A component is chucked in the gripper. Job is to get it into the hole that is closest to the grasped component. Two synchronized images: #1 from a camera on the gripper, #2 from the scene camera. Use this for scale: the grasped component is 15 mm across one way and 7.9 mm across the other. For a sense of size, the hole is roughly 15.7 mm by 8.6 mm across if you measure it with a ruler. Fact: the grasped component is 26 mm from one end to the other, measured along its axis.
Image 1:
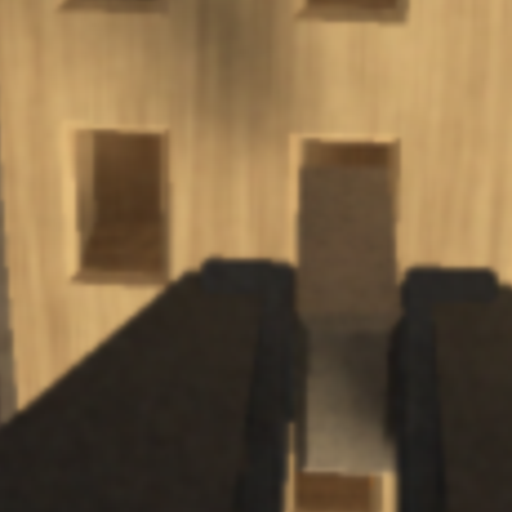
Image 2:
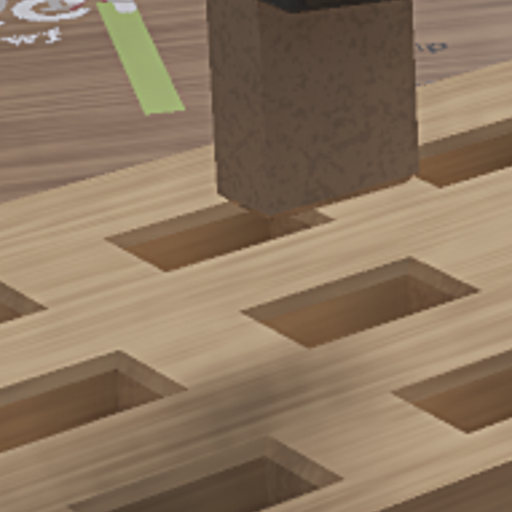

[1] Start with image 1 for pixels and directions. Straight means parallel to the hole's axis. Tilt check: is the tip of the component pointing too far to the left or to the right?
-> left

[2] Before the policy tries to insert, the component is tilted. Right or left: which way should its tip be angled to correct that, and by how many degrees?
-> Right, 2 degrees

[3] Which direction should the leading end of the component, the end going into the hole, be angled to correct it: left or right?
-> right

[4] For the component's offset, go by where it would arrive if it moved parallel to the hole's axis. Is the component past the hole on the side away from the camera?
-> No

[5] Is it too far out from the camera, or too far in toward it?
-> Too far in toward the camera, 3.8 mm.
